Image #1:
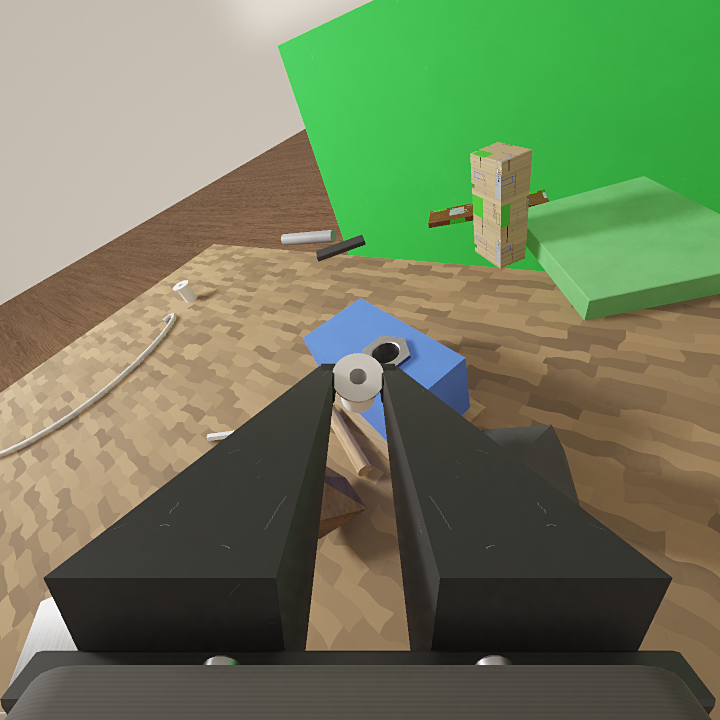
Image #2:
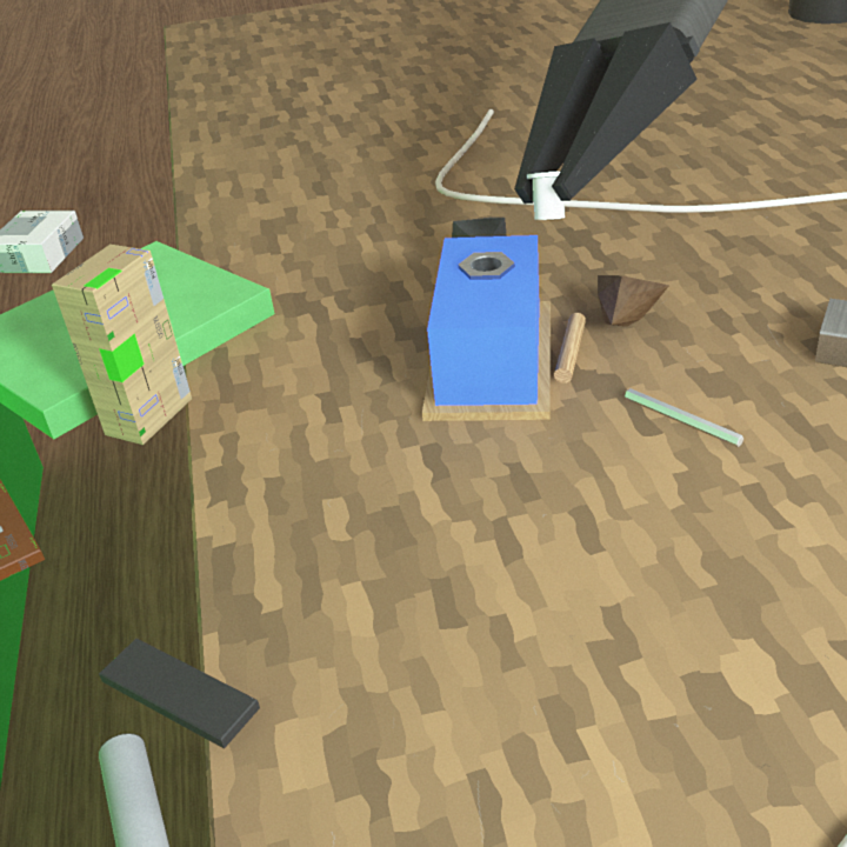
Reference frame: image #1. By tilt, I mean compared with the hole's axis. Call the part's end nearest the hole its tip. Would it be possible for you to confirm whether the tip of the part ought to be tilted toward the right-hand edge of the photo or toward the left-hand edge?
It ought to be tilted toward the right-hand edge.
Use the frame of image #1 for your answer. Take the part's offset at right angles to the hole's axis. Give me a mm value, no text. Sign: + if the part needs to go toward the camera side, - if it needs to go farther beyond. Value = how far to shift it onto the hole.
-36.5
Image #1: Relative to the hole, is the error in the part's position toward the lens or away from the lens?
Toward the lens
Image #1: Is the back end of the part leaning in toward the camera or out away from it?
toward
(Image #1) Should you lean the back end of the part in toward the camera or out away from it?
away
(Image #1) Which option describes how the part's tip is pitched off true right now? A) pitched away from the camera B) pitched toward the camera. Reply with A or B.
A
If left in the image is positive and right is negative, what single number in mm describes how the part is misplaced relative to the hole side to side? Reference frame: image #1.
+22.3 mm
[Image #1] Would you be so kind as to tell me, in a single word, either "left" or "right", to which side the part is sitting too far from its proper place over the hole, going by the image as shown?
left
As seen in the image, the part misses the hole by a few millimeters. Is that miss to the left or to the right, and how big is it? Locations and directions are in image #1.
To the left, 22.3 mm
